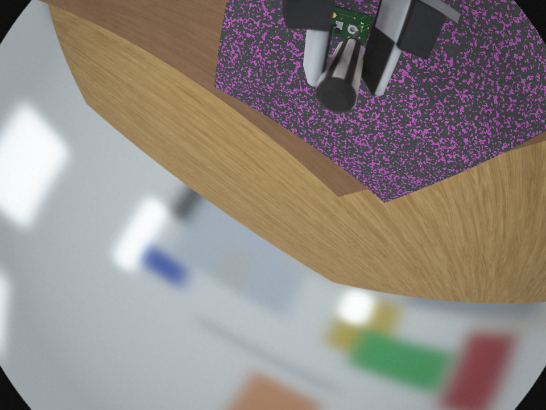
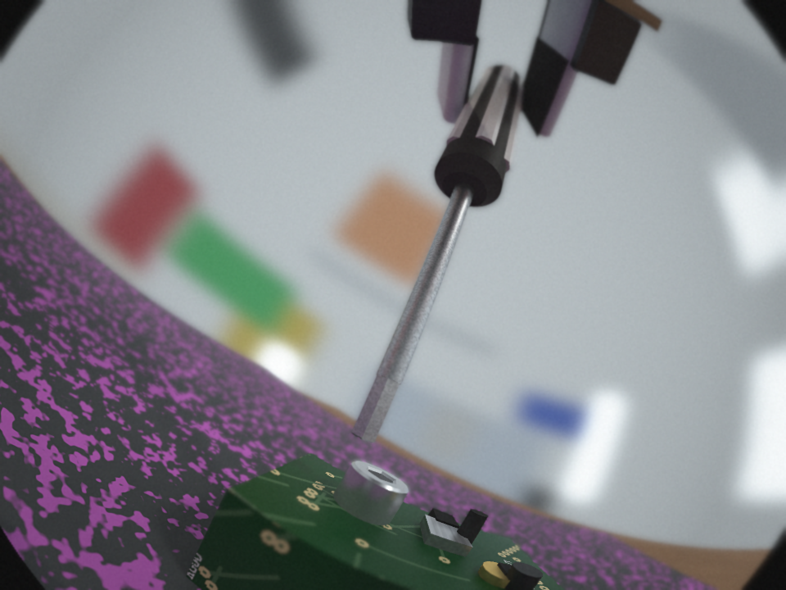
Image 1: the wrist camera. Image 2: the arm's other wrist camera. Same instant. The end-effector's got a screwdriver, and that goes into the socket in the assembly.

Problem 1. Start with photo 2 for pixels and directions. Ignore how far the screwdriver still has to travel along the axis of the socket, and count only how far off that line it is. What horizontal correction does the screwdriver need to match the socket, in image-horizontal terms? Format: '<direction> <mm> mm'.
right 5.2 mm
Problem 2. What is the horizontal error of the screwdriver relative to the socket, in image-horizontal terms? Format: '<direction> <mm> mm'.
left 5.2 mm
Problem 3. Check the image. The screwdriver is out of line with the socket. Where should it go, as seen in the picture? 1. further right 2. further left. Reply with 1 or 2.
1
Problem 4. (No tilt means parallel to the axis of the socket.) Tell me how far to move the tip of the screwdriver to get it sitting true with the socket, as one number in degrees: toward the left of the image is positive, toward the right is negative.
5°
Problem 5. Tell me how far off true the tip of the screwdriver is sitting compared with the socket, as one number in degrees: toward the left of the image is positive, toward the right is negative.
-5°
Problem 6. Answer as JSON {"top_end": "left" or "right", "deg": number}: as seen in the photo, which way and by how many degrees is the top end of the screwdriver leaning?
{"top_end": "left", "deg": 5}
